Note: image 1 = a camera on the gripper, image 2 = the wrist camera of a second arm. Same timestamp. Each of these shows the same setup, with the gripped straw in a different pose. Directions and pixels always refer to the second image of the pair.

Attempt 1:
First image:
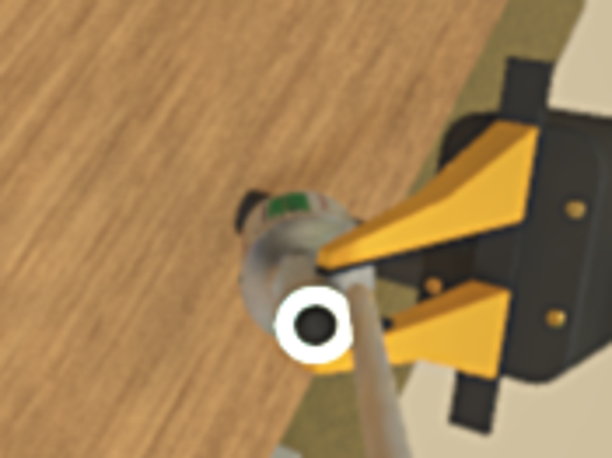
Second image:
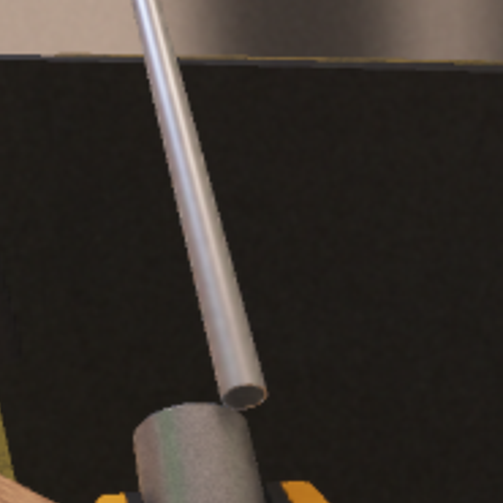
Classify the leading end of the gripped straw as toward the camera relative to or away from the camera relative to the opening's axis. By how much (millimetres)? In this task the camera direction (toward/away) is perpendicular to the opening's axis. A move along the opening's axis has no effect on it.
7.0 mm toward
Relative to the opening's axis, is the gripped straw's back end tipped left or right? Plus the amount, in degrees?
1 degree left
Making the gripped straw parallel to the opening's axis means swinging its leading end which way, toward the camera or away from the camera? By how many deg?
2 degrees away
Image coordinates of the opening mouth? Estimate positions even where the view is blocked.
(189, 430)
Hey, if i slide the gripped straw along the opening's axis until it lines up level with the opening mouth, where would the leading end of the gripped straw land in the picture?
(244, 398)

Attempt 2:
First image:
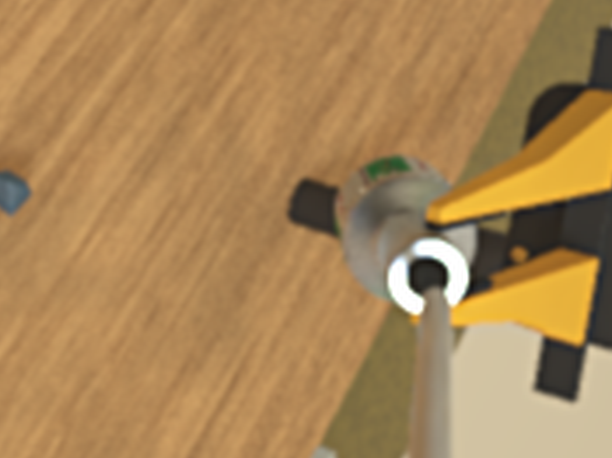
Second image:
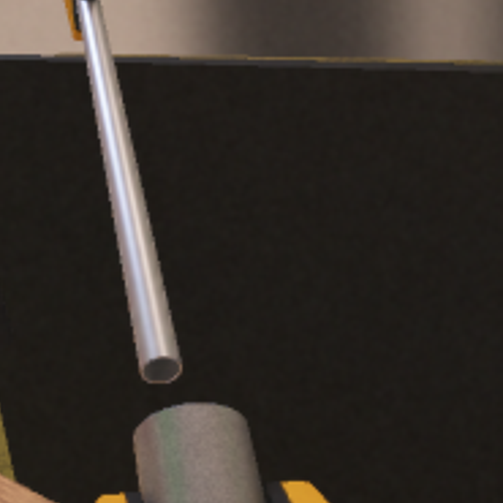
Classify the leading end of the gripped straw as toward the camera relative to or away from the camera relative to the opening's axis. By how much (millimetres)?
1.2 mm toward
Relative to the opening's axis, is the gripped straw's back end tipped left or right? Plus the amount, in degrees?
2 degrees left
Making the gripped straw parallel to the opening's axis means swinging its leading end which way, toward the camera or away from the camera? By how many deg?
8 degrees away
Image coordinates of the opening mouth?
(189, 430)
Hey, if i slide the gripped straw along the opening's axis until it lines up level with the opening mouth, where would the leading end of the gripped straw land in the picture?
(170, 429)
